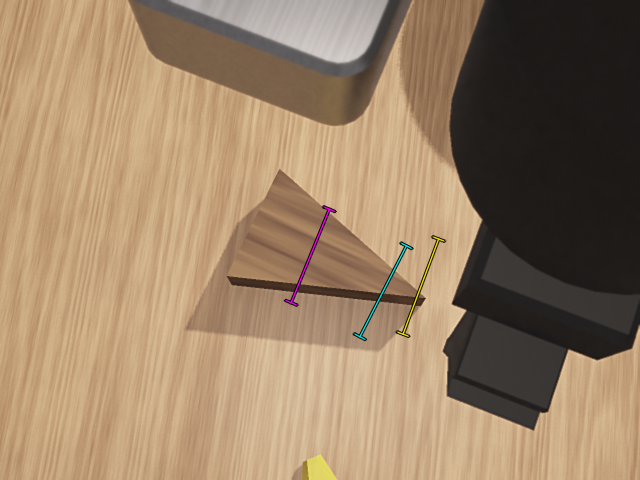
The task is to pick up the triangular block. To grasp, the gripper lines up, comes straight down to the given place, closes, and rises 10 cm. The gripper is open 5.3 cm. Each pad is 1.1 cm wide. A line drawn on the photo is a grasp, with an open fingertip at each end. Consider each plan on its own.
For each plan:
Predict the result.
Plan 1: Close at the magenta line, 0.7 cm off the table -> It's held firmly, and lifts cleanly.
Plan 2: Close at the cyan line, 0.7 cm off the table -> It's held firmly, and lifts cleanly.
